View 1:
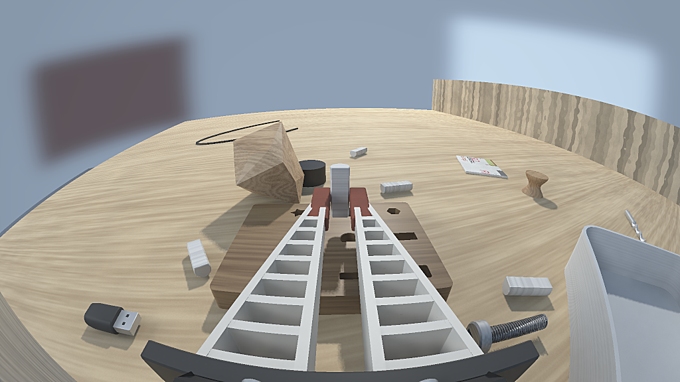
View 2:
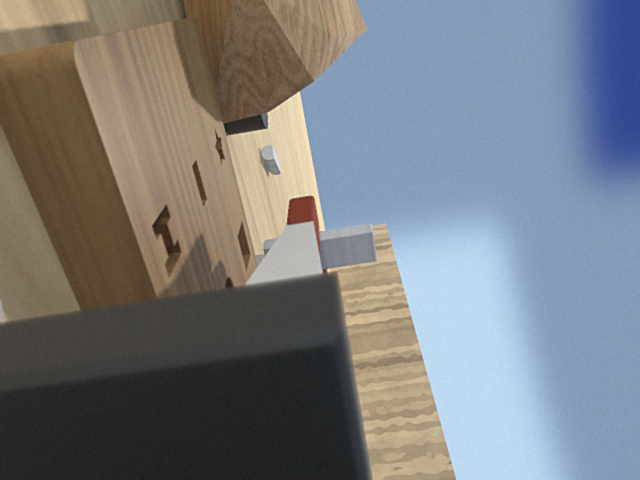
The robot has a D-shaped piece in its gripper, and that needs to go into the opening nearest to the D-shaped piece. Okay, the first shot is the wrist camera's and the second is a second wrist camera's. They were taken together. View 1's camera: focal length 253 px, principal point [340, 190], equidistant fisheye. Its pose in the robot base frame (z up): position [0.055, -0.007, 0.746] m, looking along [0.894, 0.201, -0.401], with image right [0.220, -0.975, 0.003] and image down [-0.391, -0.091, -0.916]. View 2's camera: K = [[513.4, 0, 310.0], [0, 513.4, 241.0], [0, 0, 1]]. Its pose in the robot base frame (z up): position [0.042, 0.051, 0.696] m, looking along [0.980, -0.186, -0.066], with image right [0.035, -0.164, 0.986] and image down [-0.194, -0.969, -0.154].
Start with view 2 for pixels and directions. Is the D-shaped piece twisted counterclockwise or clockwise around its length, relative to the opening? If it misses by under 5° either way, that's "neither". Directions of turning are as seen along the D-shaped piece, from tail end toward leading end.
neither
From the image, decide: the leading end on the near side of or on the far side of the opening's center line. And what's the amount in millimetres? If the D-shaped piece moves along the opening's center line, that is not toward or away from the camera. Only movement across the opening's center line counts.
Far side, 5.4 mm
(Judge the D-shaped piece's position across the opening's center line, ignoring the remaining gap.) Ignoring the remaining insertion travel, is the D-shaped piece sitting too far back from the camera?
Yes.
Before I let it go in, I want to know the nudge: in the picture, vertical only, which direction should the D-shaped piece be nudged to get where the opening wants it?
Down
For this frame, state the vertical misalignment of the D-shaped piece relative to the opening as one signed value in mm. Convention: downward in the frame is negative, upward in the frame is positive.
+9.0 mm
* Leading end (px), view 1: [340, 215]
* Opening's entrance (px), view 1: [349, 238]
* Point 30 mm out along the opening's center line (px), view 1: [351, 190]
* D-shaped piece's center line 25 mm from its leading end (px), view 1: [340, 174]
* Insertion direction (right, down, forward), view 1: [0.00, 0.92, 0.40]
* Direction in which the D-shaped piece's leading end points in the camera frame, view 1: [0.00, 0.92, 0.40]
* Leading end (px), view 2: [267, 258]
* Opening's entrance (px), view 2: [231, 297]
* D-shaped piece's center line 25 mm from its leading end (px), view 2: [356, 244]
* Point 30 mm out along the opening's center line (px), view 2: [342, 281]
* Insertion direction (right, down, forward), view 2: [-0.99, 0.15, 0.07]
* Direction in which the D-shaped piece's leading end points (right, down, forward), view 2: [-0.99, 0.16, 0.07]
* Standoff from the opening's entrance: 10.3 mm
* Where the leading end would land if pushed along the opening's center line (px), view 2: [231, 264]
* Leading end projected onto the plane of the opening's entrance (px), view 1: [339, 229]
